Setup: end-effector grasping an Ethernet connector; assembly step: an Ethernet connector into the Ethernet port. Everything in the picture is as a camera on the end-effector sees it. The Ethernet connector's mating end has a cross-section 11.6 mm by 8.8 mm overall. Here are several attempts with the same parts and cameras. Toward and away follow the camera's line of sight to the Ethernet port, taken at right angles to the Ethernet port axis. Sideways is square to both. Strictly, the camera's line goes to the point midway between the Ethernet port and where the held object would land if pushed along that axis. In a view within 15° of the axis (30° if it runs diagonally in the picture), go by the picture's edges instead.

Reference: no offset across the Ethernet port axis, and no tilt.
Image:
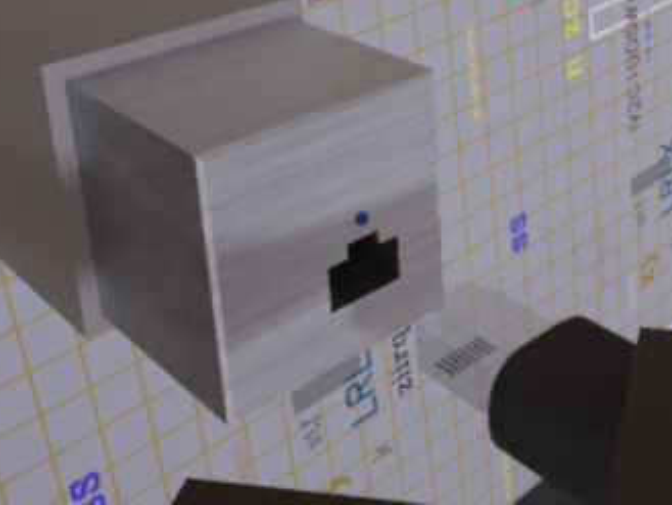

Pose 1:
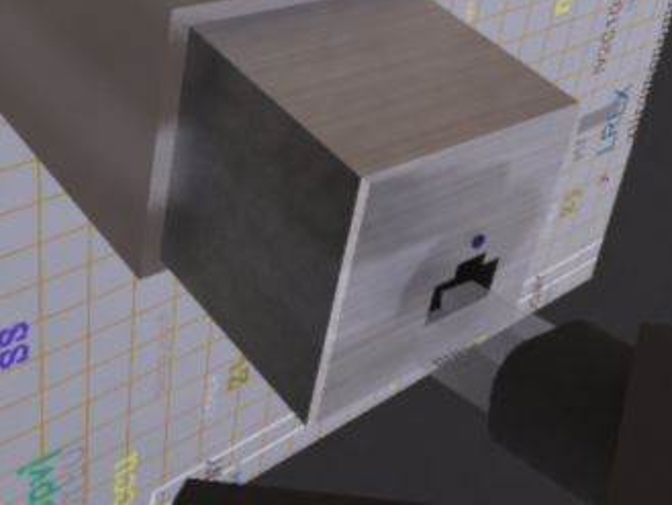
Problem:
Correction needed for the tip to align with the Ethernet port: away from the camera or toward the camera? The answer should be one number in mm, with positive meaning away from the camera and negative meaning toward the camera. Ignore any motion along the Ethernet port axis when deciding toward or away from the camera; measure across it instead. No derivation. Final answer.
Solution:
4.1

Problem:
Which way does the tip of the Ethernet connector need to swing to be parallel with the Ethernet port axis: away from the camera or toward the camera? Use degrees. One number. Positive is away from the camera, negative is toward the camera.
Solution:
-13

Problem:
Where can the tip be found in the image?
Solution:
(452, 326)

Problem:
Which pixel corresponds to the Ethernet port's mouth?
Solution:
(462, 291)

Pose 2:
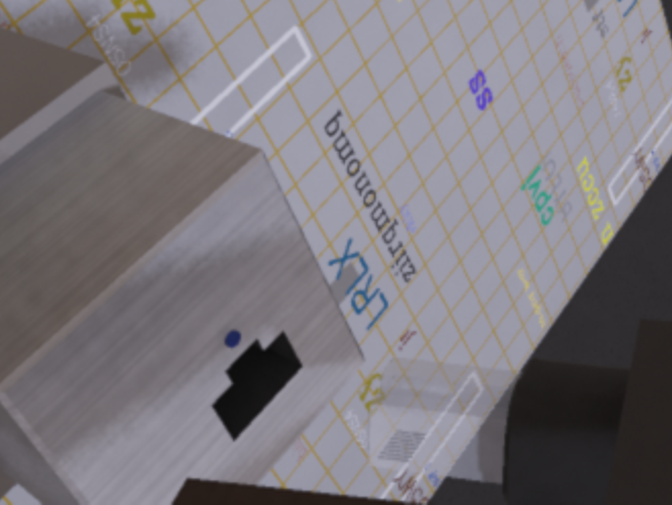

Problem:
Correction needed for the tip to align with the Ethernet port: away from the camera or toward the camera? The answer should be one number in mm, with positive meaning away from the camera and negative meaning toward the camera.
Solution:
-0.2

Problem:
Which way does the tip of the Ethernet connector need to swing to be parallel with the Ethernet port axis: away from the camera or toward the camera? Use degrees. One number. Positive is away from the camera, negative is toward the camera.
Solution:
21

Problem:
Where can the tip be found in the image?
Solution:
(384, 413)

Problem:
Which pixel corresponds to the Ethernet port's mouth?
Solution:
(258, 385)

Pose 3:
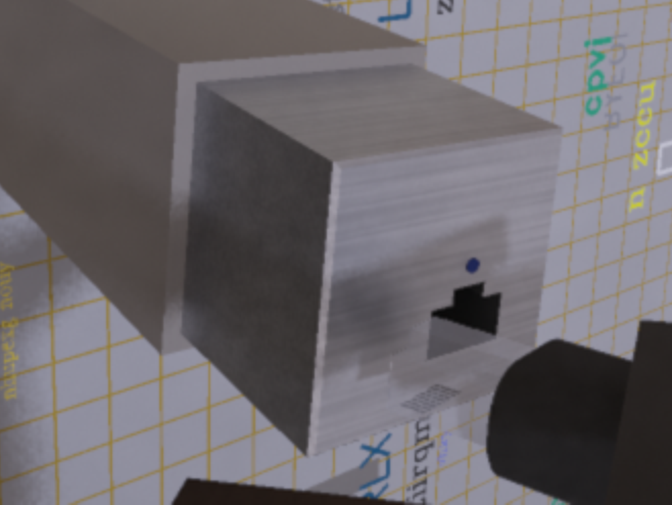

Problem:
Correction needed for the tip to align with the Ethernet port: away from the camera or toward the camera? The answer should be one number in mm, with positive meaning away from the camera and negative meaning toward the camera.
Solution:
9.8

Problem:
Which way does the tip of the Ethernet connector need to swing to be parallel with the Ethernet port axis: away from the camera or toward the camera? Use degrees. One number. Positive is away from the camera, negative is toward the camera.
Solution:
11

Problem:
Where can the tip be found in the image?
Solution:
(417, 366)

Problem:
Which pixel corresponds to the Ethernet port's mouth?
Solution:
(464, 325)

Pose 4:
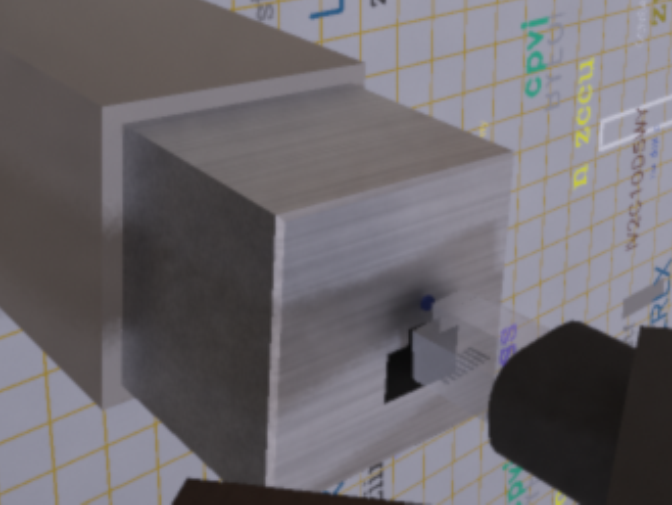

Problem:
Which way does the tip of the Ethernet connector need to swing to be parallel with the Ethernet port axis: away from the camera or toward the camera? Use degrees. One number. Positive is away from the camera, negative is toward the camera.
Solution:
1

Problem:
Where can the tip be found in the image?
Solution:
(446, 335)

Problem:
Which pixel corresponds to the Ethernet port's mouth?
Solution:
(422, 363)

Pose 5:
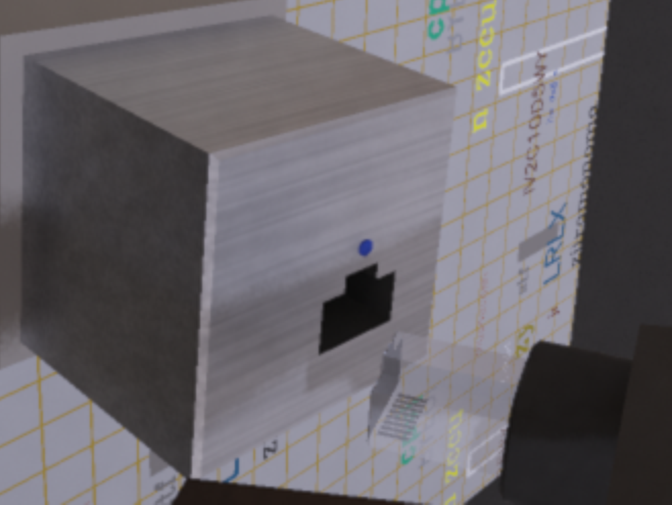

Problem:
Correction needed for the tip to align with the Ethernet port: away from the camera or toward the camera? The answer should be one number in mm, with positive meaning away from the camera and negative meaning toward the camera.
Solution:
1.6

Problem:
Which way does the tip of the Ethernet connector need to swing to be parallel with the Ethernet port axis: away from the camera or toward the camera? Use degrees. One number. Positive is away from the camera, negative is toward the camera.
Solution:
20

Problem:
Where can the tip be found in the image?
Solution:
(385, 386)

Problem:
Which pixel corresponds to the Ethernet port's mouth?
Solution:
(358, 311)

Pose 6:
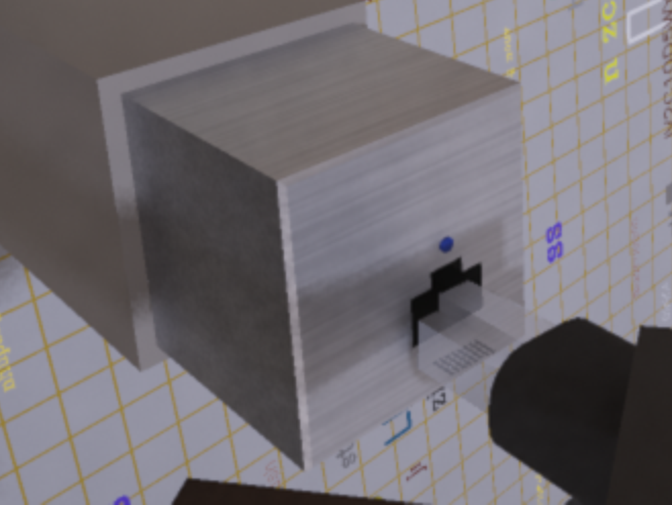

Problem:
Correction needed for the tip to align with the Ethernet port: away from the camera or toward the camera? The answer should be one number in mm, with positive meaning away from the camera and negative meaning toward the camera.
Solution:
-1.4

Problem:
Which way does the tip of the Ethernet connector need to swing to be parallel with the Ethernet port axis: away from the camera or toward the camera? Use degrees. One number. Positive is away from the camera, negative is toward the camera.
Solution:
0

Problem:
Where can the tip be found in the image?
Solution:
(452, 326)

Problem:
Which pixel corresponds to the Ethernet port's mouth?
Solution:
(447, 303)
